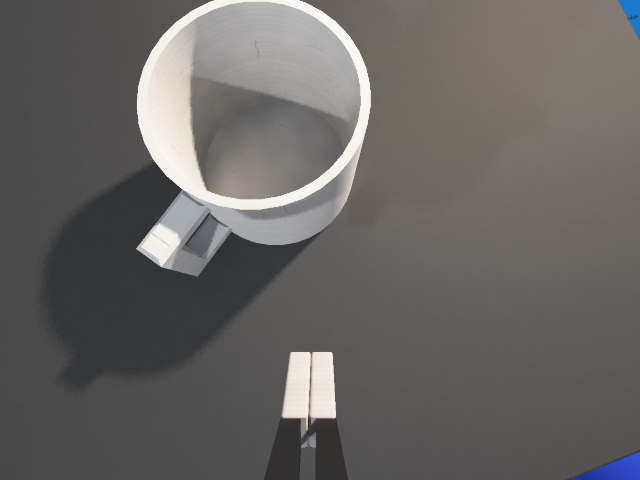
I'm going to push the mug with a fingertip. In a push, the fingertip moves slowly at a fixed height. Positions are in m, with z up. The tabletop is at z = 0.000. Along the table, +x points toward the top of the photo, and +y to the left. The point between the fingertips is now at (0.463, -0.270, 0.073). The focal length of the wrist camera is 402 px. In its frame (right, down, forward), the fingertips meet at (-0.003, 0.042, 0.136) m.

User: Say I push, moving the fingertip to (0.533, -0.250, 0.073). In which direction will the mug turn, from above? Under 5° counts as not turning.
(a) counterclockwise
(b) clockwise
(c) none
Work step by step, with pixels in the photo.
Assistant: The push goes from (311, 364) to (258, 166).
In the photo, it goes mostly up.
The center of mass is at (262, 156). Projected to the push's height, it's at (247, 116).
The push's line passes through the center of mass.
Pushing up, through the center of mass, slides it with almost no turn.
Answer: c
